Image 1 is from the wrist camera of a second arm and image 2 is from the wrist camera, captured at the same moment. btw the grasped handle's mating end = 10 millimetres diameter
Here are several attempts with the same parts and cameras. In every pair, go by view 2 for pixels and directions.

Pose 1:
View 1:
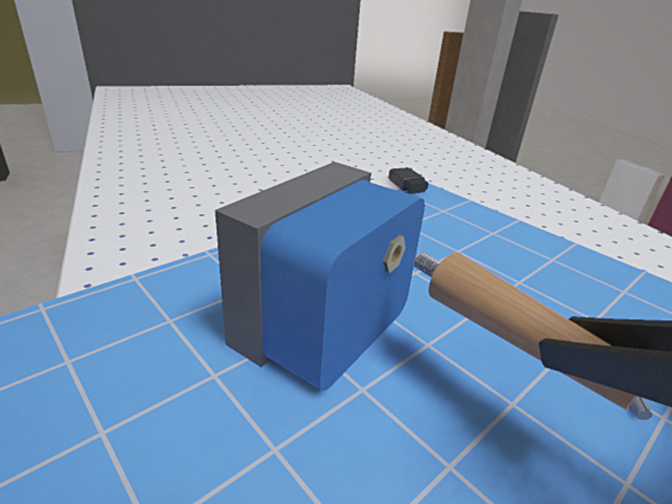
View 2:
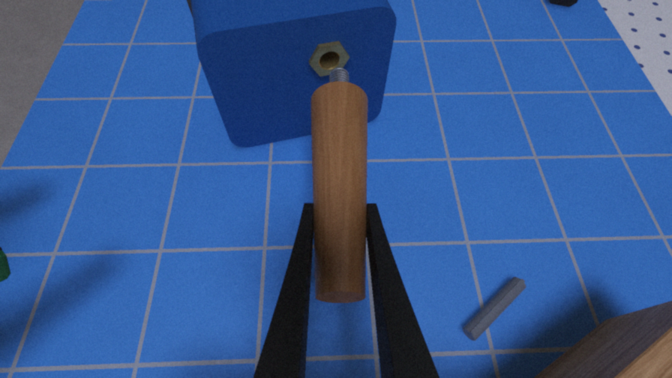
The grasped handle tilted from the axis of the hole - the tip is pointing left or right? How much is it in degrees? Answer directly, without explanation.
Right, 15°

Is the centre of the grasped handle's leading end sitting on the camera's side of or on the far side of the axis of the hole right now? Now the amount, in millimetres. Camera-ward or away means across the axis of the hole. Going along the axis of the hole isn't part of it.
Camera's side, 1.0 mm

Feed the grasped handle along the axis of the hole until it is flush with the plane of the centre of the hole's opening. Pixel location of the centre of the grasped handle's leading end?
(332, 58)

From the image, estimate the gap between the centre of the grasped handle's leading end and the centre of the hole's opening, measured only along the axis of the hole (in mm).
12.6 mm

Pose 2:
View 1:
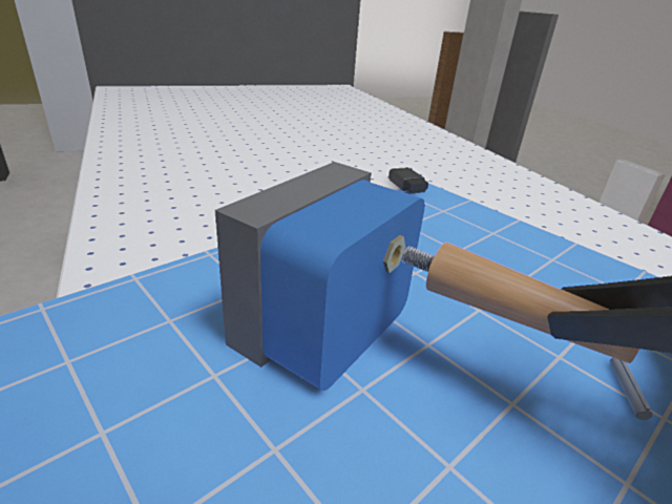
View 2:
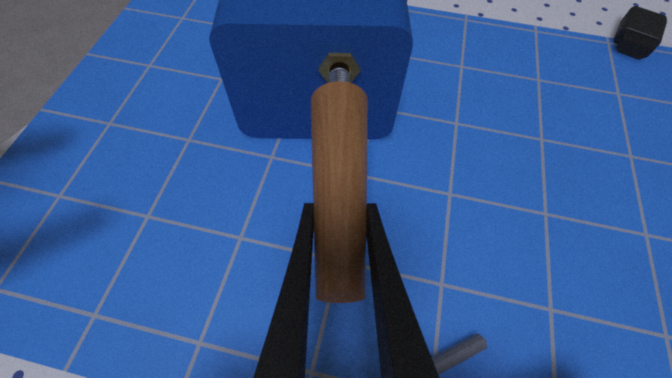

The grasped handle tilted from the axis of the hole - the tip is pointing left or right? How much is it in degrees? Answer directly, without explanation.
0°

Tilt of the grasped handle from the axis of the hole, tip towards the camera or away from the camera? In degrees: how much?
0°

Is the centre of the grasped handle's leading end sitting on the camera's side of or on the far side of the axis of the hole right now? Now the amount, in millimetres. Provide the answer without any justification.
Camera's side, 2.8 mm

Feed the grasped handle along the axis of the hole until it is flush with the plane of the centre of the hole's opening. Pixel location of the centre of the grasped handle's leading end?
(339, 66)

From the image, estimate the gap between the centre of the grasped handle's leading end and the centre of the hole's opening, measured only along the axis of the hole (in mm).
5.7 mm
